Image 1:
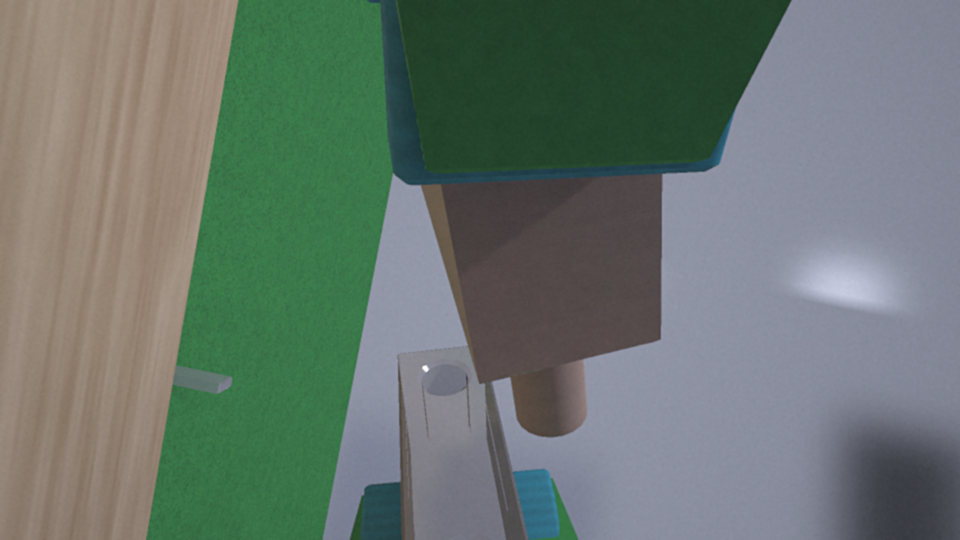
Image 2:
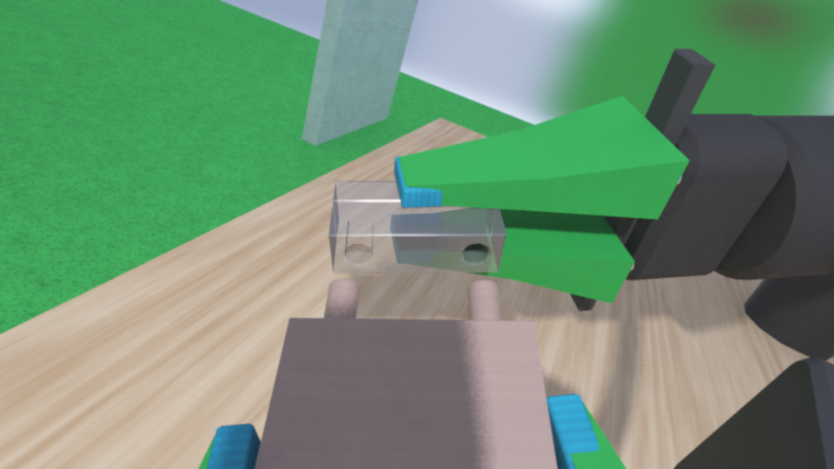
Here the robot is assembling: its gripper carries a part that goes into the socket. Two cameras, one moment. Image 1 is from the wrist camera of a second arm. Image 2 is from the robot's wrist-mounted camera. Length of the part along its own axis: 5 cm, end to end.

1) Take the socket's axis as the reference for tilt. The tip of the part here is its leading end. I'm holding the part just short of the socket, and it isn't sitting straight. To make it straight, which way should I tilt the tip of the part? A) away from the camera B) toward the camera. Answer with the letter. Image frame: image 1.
A
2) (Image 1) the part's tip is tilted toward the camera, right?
yes
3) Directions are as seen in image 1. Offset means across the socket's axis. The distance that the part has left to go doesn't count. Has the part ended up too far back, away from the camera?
Yes
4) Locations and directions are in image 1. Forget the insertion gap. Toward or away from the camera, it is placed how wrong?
Too far away from the camera
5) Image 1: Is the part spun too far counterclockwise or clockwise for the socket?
Counterclockwise
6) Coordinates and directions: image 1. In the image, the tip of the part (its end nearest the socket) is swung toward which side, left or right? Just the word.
right
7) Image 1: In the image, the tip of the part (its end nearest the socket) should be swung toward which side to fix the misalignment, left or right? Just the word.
left
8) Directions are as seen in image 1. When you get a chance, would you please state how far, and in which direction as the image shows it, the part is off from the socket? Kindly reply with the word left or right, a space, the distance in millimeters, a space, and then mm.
right 7.9 mm
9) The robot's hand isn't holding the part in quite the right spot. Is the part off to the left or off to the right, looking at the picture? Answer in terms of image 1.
It's off to the right.
